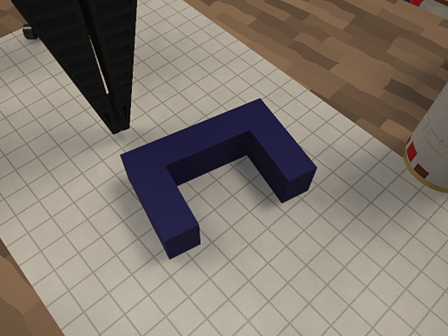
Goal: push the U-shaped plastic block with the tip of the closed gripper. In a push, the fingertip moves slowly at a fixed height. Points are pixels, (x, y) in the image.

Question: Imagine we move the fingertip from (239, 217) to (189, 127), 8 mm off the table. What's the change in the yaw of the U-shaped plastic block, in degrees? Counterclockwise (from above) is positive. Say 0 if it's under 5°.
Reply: 0
